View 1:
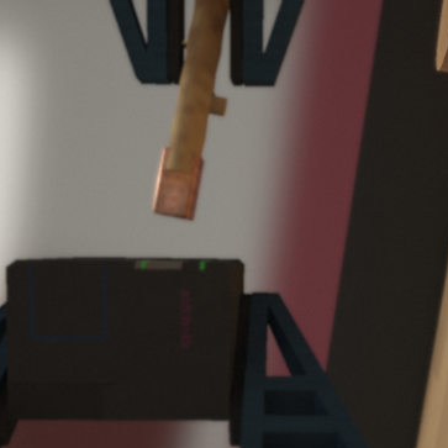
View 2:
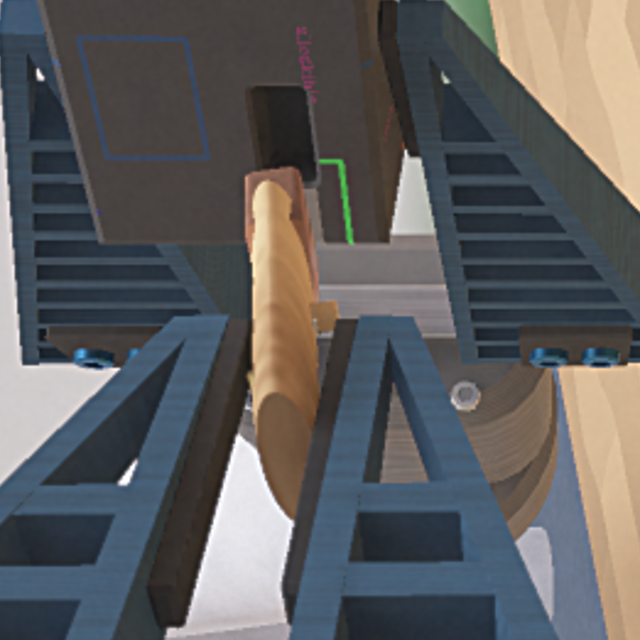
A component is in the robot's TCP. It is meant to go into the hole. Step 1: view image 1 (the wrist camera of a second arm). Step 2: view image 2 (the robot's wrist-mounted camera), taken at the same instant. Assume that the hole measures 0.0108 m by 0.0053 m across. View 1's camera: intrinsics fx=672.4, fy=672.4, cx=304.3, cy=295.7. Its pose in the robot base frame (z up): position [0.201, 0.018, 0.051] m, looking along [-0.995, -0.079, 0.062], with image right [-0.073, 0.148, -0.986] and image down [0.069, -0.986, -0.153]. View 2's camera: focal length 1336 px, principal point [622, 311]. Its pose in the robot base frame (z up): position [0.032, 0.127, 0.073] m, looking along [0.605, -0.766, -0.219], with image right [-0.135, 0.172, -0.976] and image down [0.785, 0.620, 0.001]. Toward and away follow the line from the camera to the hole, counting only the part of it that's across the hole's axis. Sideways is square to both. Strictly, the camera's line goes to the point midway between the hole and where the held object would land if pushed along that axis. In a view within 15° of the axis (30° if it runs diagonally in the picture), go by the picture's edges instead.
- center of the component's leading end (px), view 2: [281, 214]

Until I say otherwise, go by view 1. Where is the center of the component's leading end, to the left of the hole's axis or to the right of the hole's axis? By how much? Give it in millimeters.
left, 0.6 mm
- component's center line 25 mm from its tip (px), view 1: [205, 43]
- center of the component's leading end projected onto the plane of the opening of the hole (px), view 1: [173, 260]
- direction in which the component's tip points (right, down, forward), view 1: [-0.19, 0.98, 0.06]
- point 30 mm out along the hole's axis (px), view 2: [222, 333]
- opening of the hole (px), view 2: [283, 137]
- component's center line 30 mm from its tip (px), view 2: [289, 427]

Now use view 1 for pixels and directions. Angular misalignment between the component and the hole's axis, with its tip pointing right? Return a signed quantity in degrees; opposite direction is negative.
-10

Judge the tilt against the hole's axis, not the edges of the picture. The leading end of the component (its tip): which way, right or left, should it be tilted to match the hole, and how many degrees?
Right, 10°
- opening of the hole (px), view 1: [177, 259]

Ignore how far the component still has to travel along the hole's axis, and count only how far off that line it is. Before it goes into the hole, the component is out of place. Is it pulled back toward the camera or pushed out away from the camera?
Pulled back

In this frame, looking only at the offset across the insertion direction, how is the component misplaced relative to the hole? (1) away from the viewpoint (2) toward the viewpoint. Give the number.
2
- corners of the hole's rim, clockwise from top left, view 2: [248, 87], [305, 88], [317, 185], [263, 185]
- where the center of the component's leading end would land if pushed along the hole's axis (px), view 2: [291, 179]
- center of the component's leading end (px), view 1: [173, 217]

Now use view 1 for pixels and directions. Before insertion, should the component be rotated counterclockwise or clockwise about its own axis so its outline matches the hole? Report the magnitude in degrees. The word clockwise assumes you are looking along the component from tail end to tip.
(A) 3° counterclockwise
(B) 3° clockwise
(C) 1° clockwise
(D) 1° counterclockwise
B

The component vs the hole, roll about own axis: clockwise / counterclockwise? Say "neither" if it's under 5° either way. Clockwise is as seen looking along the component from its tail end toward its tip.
neither
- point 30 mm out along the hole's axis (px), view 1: [178, 57]
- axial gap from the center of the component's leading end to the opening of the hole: 6.2 mm
